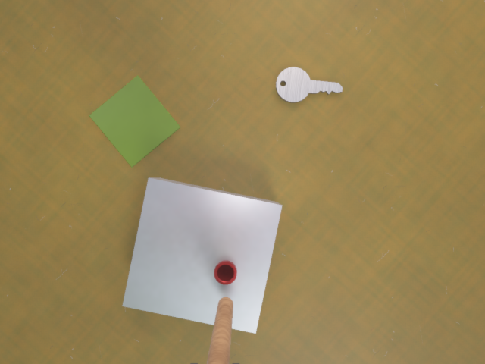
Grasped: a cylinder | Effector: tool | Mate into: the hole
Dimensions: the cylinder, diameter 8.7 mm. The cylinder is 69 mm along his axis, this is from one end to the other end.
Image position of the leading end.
[225, 304]
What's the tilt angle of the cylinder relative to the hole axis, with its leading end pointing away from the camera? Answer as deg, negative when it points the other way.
-1
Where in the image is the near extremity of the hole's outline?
[226, 265]
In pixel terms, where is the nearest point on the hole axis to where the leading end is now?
[224, 276]
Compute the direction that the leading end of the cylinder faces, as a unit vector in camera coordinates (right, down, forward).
[0.00, -0.03, 1.00]
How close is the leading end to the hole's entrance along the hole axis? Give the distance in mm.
5.9 mm
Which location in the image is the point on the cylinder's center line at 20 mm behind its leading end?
[223, 323]
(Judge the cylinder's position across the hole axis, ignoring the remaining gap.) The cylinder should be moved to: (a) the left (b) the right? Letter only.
a
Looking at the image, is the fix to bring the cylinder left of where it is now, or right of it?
The fix is to bring it left.
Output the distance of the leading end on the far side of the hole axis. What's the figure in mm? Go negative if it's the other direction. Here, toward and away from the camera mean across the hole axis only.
15.4
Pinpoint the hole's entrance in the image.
[225, 273]
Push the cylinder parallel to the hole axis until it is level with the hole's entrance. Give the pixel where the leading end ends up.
[226, 300]
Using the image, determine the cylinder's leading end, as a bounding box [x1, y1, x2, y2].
[218, 297, 233, 312]
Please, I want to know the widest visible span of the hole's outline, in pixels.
17
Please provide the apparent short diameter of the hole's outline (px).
17
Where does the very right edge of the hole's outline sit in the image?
[233, 274]
